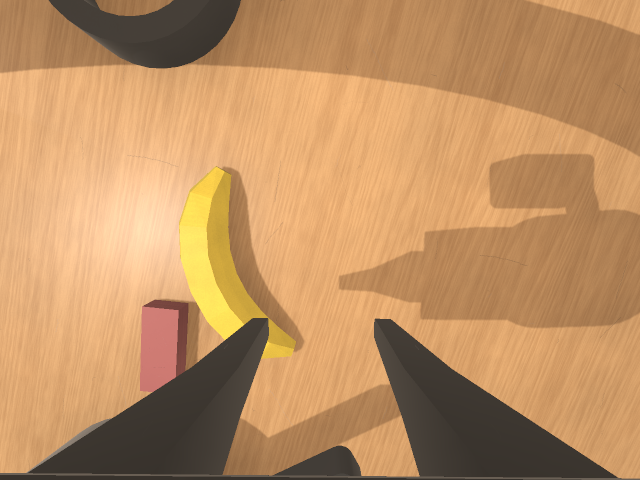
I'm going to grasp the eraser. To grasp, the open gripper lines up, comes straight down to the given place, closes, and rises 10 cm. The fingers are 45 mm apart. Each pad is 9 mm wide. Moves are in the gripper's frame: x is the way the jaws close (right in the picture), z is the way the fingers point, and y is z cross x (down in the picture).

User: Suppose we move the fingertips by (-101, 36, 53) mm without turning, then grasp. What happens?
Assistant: It's held firmly, and lifts cleanly.
